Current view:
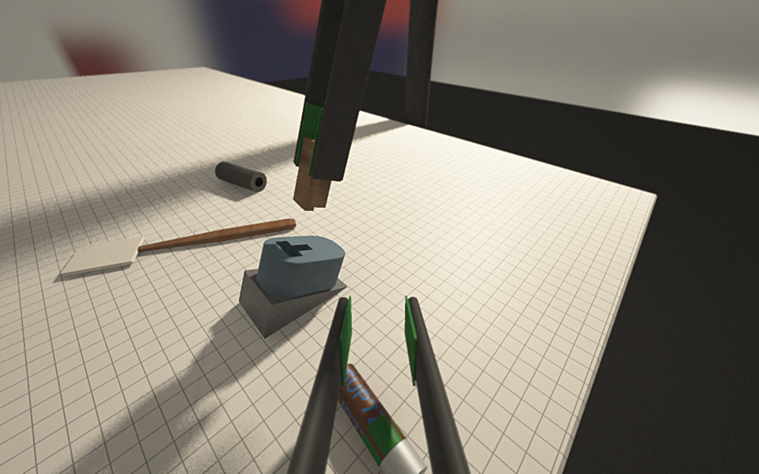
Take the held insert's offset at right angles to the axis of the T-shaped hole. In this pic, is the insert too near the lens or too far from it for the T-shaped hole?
Too far

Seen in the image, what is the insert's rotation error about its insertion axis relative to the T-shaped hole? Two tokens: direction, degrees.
clockwise 8

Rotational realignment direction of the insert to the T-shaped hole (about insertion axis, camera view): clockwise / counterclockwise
counterclockwise

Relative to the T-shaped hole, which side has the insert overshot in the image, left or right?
Right
